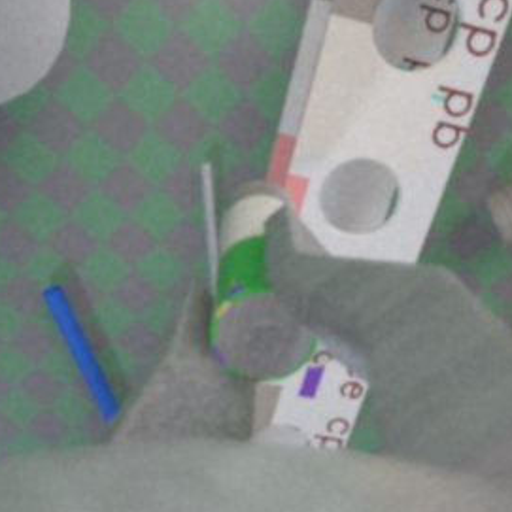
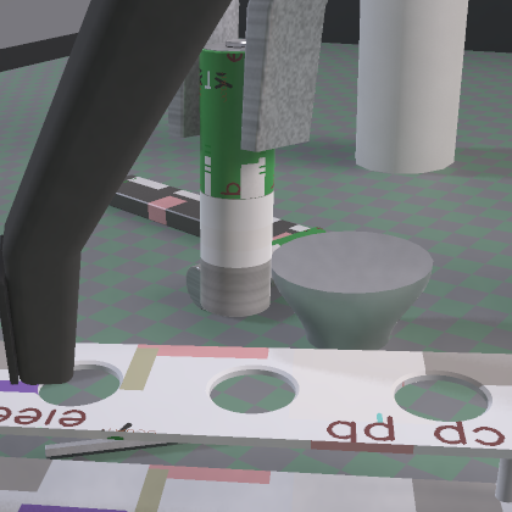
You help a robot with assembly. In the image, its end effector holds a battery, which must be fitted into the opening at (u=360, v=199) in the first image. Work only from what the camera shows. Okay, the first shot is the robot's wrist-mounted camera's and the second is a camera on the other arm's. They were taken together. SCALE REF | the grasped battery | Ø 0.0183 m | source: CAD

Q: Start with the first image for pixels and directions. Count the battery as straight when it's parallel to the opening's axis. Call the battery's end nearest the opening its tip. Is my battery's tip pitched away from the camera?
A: Yes.
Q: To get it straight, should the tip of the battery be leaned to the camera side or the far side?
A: Lean it 3° to the camera side.
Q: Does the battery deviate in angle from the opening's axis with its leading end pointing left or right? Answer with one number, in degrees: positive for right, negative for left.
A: 1
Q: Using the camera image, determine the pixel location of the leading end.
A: [259, 215]
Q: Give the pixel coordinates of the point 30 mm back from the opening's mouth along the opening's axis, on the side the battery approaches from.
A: [381, 245]
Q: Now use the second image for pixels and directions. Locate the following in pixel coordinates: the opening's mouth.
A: [252, 388]
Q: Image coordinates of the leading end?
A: [235, 303]
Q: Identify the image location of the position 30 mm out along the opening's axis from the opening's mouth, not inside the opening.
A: [249, 274]
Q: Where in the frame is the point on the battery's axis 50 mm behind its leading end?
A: [237, 112]
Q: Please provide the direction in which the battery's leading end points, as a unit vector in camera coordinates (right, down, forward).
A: [0.02, 0.90, 0.43]
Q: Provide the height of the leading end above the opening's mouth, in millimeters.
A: 10 mm
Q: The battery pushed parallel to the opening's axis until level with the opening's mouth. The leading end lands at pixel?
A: [236, 336]
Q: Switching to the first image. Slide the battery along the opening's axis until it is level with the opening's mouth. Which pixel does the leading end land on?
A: [257, 201]
